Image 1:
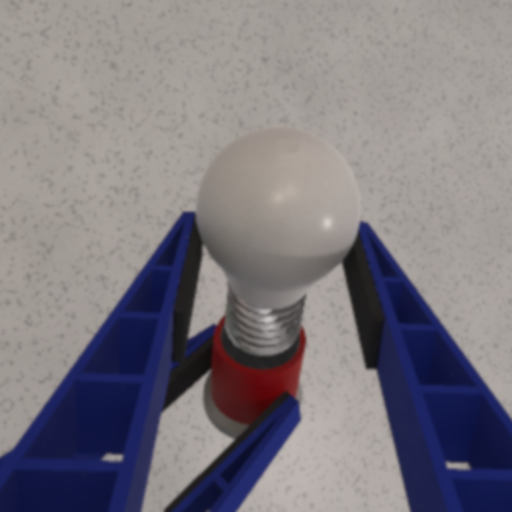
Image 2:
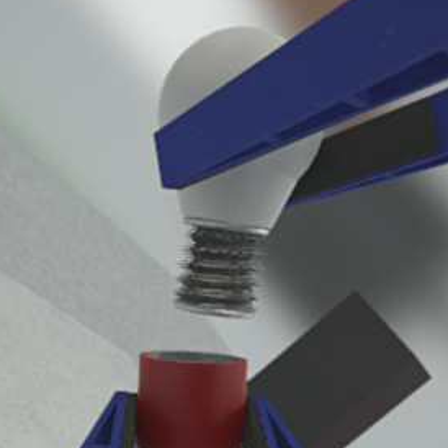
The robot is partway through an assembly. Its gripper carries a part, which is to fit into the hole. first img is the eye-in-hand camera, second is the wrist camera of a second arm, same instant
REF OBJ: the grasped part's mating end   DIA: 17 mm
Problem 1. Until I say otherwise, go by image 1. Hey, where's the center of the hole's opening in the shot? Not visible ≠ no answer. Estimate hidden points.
x=260, y=336
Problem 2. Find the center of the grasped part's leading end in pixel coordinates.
x=262, y=324
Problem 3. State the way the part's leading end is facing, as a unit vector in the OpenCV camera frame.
[-0.13, 0.78, 0.62]
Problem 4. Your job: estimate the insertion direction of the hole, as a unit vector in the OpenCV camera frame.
[-0.13, 0.84, 0.53]
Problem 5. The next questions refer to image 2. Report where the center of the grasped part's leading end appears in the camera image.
x=213, y=311
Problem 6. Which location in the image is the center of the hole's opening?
x=193, y=356
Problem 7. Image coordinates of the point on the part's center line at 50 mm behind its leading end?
x=251, y=39
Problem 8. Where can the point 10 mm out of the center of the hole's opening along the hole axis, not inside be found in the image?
x=196, y=306
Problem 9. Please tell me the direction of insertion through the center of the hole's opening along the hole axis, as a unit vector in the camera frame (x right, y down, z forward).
[-0.06, 0.99, 0.09]
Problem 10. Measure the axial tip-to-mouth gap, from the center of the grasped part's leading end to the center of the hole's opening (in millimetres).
9.3 mm
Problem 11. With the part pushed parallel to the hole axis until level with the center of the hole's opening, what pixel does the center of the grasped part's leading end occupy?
x=210, y=359
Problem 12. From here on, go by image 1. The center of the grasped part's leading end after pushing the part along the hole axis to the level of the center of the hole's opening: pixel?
x=258, y=353
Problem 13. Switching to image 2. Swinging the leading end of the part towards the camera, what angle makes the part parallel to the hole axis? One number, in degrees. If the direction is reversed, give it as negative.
4
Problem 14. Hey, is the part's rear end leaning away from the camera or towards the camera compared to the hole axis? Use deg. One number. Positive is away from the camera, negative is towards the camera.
-4
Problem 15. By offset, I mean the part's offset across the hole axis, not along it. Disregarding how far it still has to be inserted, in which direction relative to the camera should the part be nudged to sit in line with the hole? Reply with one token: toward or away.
away
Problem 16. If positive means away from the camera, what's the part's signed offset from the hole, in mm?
-3.3 mm
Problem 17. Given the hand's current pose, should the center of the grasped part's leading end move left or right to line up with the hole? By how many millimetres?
left, 3.3 mm
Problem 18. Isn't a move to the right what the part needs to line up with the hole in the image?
No
